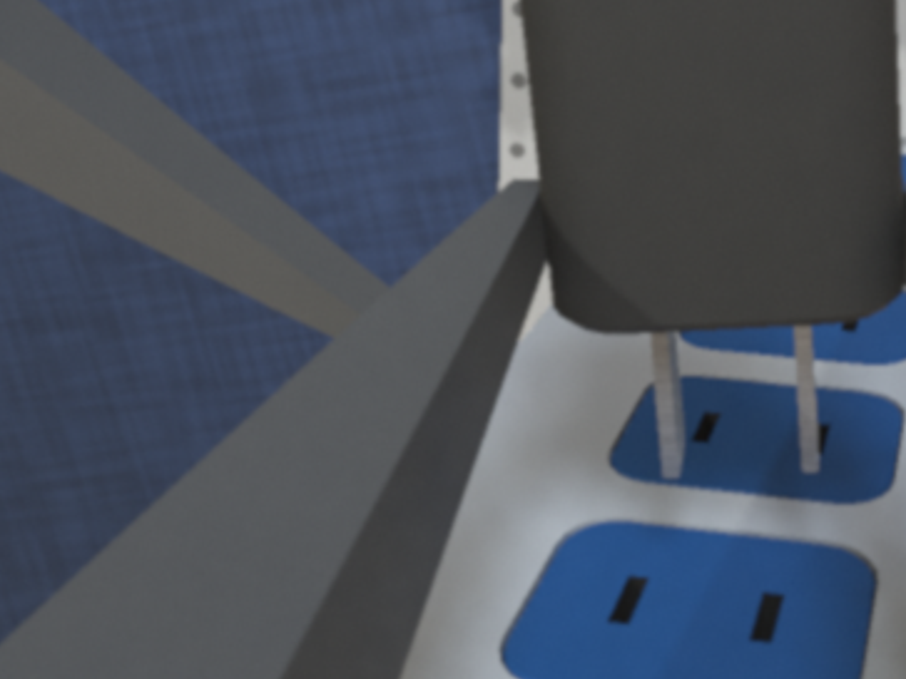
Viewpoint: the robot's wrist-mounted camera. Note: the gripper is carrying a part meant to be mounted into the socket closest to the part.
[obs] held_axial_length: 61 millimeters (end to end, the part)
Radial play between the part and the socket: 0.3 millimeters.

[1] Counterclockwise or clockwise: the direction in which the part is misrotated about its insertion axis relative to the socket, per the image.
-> counterclockwise
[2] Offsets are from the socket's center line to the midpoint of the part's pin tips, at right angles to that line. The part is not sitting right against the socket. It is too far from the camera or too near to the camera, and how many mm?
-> Too far from the camera, by 8 mm.
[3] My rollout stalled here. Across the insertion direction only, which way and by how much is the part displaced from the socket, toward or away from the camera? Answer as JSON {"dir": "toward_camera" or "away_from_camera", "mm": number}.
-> {"dir": "away_from_camera", "mm": 8}
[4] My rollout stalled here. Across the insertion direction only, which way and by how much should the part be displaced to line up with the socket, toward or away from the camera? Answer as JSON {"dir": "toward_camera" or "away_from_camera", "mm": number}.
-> {"dir": "toward_camera", "mm": 8}
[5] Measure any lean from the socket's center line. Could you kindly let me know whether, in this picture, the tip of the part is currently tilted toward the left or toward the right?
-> The tip is tilted toward the right.
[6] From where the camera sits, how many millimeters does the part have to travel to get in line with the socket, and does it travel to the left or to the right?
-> 4 mm, to the left
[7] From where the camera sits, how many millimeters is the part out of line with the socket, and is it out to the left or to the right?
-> 4 mm, to the right
